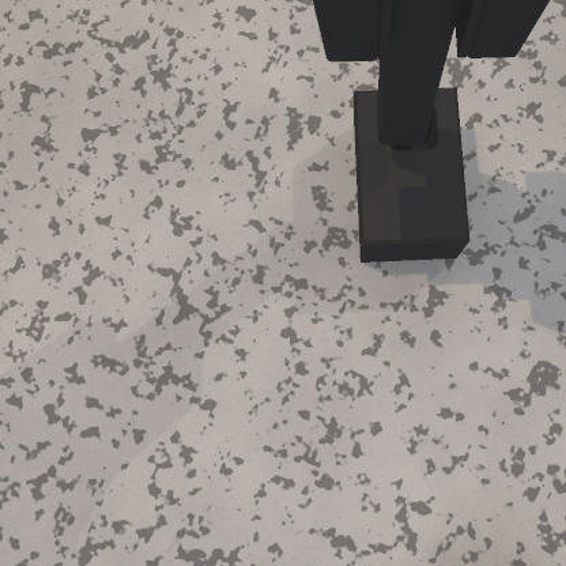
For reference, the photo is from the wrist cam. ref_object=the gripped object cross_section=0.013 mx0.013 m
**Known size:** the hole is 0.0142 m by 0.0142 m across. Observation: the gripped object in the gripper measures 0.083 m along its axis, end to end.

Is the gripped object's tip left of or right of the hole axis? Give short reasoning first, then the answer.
Tip at (400, 123), hole at (412, 126)
Gap along the axis ≈ 11.5 mm
Pushed straight in, it lands at (398, 139)
Its miss has a component of 11.9 px left
Scale that way ≈ 3.4 px/mm
Offset = 11.9 / 3.4 = 3.5 mm
Final answer: Left

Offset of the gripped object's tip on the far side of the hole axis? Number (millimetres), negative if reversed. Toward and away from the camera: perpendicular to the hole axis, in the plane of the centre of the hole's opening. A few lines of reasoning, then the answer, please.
Tip at (400, 123), hole at (412, 126)
Gap along the axis ≈ 11.5 mm
Pushed straight in, it lands at (398, 139)
Its miss has a component of 15.0 px closer to the camera
Scale that way ≈ 3.18 px/mm
Offset = 15.0 / 3.18 = 4.7 mm
Final answer: -4.7

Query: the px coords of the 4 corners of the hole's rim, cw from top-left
(387, 105), (434, 103), (438, 148), (389, 150)

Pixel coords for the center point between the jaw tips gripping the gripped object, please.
(419, 3)

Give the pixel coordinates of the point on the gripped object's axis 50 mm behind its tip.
(417, 18)

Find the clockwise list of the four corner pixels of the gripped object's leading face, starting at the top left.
(376, 101), (423, 100), (425, 144), (377, 146)

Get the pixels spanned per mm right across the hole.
3.4

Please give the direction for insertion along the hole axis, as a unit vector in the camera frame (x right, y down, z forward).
[0.00, 0.21, 0.98]
